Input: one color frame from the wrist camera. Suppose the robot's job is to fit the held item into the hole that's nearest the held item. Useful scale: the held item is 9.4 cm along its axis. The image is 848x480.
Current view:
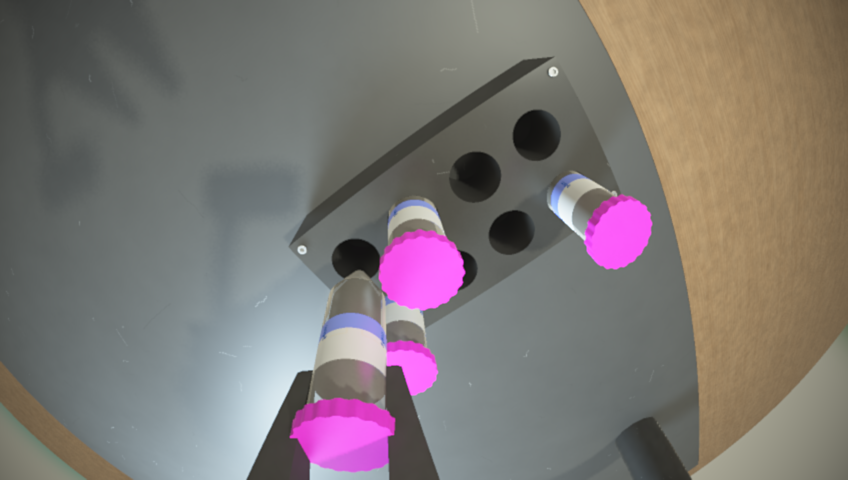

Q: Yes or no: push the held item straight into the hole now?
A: No. Shift the held item 3 mm left. Then slide it straight in.

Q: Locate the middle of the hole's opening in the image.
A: (356, 260)

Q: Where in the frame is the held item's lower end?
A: (359, 276)

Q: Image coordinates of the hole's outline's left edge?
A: (331, 256)

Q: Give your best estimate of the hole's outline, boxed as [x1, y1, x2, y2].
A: [331, 238, 380, 282]

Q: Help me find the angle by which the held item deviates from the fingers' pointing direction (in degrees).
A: 4

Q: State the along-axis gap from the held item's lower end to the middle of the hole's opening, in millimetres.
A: 14

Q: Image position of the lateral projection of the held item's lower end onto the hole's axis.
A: (353, 275)

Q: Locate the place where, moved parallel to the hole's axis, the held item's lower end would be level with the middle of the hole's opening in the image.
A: (361, 261)
